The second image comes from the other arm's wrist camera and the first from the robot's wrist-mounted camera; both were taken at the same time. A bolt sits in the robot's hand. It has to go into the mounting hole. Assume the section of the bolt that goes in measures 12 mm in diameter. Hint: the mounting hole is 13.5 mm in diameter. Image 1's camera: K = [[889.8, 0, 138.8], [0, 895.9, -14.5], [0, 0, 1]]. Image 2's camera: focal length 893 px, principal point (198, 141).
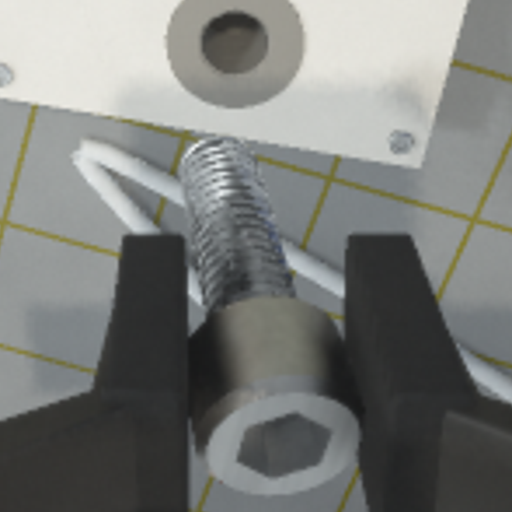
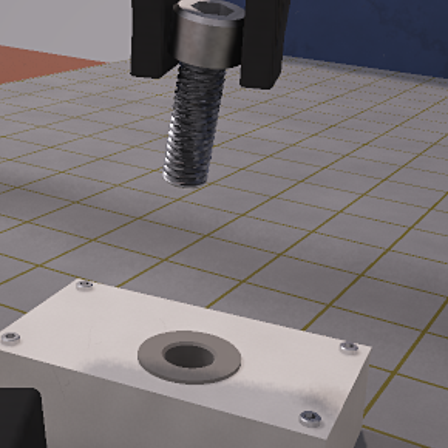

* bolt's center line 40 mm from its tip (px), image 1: (272, 397)
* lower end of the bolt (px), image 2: (184, 178)

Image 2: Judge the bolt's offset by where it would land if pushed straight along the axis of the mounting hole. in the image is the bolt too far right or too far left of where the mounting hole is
too far left

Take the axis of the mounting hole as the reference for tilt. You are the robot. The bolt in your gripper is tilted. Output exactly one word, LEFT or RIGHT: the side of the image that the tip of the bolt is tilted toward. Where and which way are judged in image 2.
LEFT

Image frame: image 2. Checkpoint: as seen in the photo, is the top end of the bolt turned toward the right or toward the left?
right
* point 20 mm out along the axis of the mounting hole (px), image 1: (239, 85)
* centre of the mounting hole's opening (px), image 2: (189, 354)

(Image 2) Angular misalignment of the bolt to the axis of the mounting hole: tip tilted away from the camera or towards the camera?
away
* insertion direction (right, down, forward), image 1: [0.06, -0.30, 0.95]
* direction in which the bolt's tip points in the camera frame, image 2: [-0.15, 0.89, 0.43]
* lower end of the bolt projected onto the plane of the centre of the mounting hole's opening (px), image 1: (212, 44)

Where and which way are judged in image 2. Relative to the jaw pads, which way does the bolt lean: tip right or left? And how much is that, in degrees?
left, 7°
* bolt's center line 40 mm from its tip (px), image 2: (208, 32)
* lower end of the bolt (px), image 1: (217, 164)
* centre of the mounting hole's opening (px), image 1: (235, 45)
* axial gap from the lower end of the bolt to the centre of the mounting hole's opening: 49.0 mm
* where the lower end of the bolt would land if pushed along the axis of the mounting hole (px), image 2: (173, 351)
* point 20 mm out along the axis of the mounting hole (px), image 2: (194, 285)
